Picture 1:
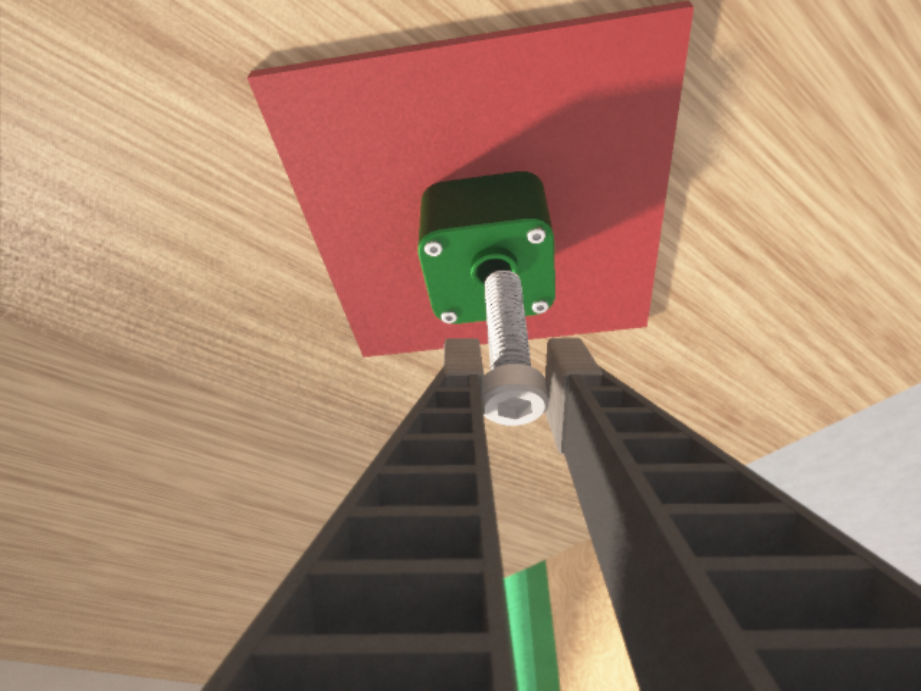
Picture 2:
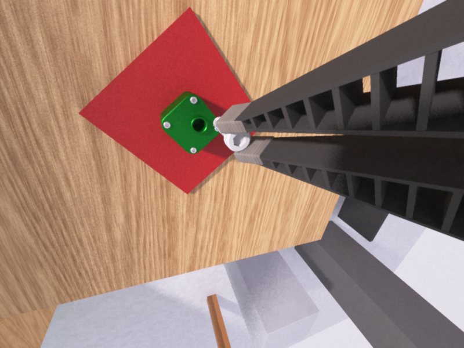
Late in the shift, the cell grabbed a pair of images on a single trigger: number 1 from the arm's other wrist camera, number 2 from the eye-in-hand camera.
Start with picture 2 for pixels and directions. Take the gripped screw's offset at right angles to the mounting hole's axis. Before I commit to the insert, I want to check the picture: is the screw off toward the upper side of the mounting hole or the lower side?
It's off toward the upper side in the picture.
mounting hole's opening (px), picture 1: [494, 273]
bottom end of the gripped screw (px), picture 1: [502, 283]
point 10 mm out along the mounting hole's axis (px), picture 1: [496, 295]
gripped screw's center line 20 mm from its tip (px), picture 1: [507, 336]
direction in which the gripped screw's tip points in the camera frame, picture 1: [-0.01, -0.75, 0.66]
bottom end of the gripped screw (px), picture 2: [219, 123]
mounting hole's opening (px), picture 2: [199, 125]
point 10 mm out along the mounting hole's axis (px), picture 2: [202, 128]
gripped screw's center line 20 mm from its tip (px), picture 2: [227, 130]
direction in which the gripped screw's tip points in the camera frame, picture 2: [-0.35, -0.45, 0.82]
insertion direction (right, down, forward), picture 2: [-0.36, -0.44, 0.82]
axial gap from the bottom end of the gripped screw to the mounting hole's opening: 19.5 mm
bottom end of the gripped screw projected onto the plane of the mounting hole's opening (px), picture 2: [212, 117]
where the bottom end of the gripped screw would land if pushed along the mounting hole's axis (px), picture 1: [498, 239]

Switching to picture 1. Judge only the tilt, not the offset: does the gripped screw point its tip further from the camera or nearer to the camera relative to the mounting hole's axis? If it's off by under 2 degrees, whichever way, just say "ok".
ok
